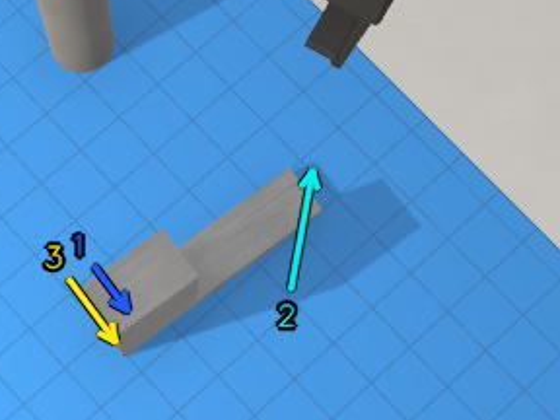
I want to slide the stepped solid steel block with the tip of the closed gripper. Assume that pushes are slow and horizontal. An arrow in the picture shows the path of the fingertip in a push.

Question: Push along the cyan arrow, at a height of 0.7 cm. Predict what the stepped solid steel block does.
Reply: It slides, and turns counterclockwise by about 10° (seen from above).
